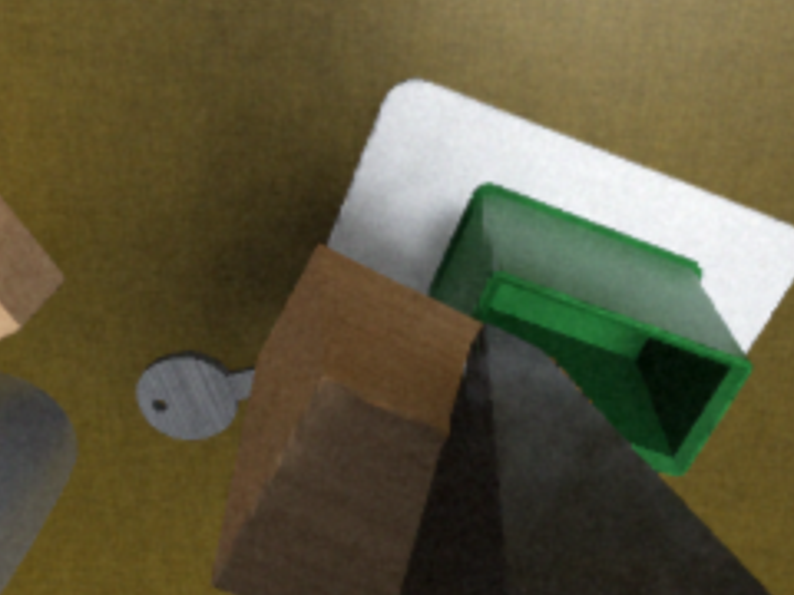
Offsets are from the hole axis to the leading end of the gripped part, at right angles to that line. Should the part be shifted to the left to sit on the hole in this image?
No
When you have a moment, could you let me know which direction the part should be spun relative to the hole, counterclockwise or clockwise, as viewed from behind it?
Counterclockwise
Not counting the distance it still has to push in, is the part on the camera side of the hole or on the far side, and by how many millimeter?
On the camera side, 18 mm.
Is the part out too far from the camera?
No
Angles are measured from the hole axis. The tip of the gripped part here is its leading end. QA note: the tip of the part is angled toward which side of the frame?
Left
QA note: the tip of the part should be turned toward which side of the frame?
Right
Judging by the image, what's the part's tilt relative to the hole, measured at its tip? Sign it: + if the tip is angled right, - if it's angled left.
-11°
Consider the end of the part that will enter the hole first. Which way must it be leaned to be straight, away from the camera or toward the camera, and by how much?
Toward the camera, 14°
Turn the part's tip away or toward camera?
toward
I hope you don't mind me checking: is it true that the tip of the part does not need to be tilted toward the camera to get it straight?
No
